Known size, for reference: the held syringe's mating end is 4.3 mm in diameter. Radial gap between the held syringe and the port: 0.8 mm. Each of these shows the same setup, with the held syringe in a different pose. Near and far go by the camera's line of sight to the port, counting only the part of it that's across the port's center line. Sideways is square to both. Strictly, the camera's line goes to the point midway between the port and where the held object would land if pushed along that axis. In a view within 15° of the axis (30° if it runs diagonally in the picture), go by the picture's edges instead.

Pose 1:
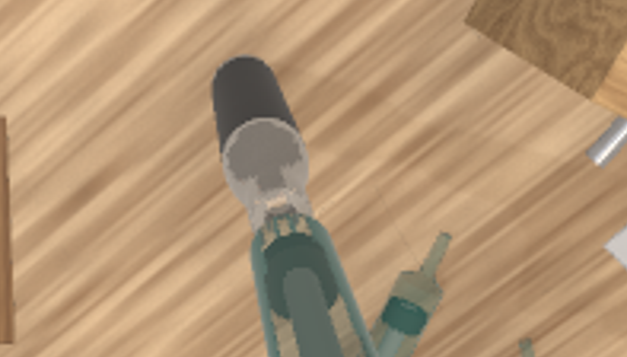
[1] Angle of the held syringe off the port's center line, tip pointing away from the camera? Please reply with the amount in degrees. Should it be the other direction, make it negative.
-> 0

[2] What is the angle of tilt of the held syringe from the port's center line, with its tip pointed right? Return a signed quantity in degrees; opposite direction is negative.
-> 0

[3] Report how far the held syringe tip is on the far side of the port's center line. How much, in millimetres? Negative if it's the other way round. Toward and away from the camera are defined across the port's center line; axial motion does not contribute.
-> 0.0

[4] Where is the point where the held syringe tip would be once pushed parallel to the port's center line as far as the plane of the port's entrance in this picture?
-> (281, 219)

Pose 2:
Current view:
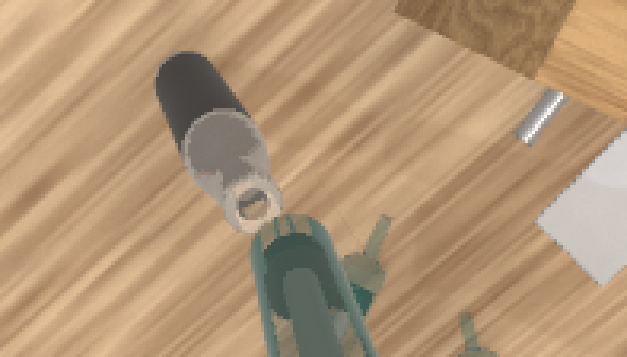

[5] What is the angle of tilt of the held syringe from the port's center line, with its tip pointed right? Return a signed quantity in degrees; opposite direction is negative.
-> 5

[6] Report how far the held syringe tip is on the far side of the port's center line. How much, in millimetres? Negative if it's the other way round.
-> 1.7

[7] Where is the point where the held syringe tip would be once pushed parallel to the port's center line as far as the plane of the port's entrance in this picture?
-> (271, 204)

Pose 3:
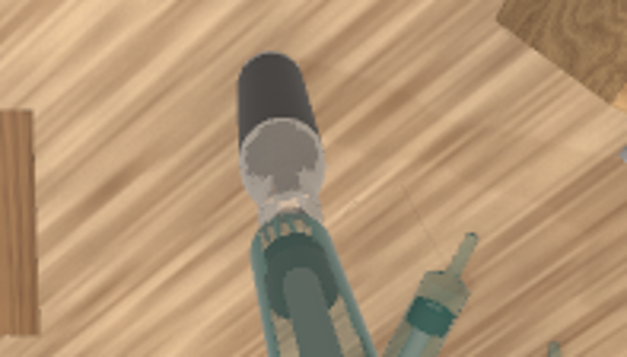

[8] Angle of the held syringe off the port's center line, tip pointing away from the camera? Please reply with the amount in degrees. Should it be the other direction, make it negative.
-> 0

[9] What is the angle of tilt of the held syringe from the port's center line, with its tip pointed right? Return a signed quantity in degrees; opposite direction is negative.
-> -3

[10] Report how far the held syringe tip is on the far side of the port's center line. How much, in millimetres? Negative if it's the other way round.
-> -0.4

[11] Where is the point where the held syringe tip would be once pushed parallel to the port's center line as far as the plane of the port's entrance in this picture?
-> (282, 221)

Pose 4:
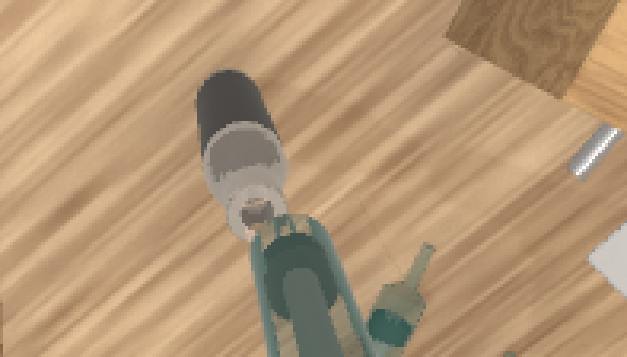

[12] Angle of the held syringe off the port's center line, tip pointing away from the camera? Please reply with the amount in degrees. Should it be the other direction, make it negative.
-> -2

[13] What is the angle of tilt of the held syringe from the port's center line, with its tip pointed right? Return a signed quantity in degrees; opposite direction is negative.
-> 1

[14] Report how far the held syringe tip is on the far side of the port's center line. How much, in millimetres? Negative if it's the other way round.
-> 1.2

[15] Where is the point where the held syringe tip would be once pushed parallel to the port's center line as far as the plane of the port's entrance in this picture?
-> (279, 214)

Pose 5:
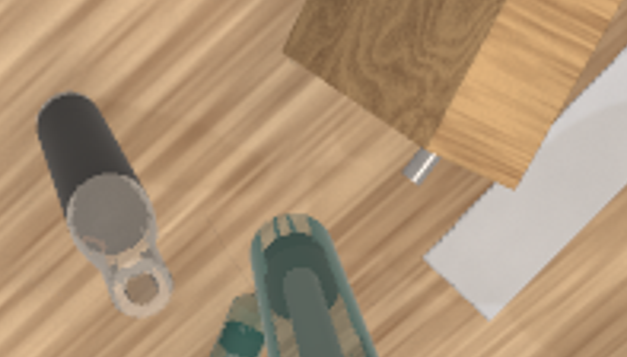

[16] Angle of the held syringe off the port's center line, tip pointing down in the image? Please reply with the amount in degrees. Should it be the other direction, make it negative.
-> 1

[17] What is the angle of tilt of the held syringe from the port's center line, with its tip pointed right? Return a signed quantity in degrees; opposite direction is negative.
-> 11

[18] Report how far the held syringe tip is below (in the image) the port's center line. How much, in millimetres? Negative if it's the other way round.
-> -10.3

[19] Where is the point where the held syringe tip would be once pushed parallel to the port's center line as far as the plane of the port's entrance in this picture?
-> (282, 222)
